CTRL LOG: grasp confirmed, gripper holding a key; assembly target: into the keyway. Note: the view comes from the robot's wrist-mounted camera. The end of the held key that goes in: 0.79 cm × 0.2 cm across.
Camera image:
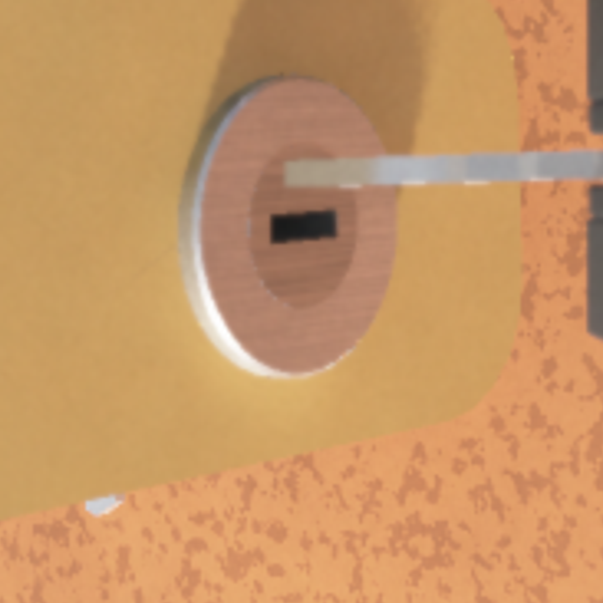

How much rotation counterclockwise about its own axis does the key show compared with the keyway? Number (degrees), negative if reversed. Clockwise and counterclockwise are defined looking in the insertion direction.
-2
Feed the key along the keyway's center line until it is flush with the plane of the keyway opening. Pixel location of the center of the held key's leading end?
(204, 173)
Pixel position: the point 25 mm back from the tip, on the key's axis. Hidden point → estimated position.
(572, 165)
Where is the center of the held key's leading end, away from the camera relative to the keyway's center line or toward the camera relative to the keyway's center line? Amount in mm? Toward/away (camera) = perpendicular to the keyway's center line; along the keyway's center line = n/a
toward, 12.1 mm
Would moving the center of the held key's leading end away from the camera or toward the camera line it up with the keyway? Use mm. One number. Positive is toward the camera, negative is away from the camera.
-12.1
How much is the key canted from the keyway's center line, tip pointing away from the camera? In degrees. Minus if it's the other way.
-3
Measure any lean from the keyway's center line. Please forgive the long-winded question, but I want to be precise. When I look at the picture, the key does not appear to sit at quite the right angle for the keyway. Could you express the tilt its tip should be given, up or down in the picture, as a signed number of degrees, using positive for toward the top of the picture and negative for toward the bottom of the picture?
+2°
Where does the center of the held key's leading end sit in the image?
(295, 174)
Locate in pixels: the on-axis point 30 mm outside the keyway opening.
(598, 235)
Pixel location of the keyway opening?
(304, 226)
